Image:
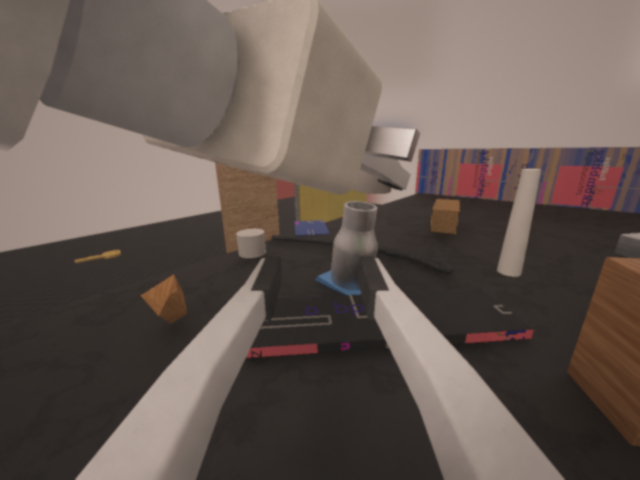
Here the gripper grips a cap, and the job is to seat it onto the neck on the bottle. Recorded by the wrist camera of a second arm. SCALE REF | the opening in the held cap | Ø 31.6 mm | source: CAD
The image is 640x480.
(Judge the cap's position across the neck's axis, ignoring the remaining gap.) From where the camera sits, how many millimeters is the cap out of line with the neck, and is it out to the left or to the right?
6.5 mm, to the right
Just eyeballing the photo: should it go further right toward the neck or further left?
It should go further left.
